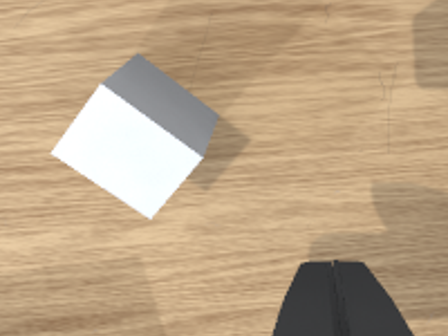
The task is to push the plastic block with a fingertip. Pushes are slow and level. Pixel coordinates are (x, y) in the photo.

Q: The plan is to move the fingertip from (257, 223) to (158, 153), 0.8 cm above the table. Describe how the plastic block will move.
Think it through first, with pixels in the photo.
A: In the photo, it goes mostly left.
The center of mass is at (144, 132). Projected to the push's height, it's at (153, 119).
The push's line passes below the center of mass.
Pushing left, below the center of mass, turns it clockwise.
Answer: It slides, and turns clockwise by about 35° (seen from above).
